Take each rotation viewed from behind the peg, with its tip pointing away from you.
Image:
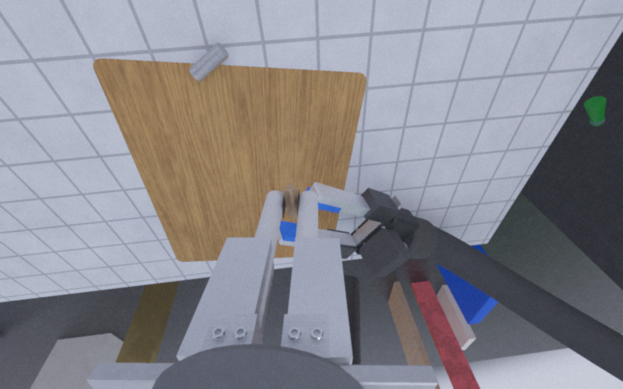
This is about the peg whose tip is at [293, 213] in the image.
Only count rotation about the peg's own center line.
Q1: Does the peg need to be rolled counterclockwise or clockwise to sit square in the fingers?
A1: Clockwise
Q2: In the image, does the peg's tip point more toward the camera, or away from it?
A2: Away
